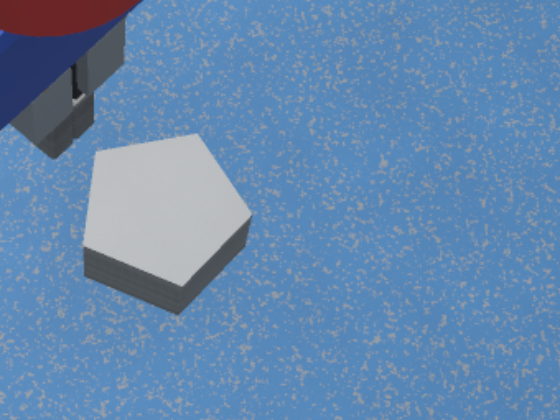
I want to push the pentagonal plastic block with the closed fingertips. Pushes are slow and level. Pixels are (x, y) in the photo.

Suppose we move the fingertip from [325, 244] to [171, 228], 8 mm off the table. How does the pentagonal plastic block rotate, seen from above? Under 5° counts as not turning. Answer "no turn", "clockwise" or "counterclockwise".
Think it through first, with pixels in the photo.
In the photo, it goes mostly left.
The center of mass is at [160, 221]. Projected to the push's height, it's at [160, 227].
The push's line passes through the center of mass.
Pushing left, through the center of mass, slides it with almost no turn.
Answer: no turn
